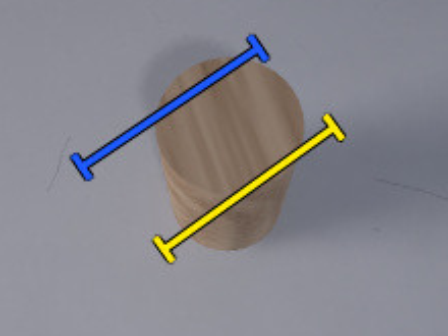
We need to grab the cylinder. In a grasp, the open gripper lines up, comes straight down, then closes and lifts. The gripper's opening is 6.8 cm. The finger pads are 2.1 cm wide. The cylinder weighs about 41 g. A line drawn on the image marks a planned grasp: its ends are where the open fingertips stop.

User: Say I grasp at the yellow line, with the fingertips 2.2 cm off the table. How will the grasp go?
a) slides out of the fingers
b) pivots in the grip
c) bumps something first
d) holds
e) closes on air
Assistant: d
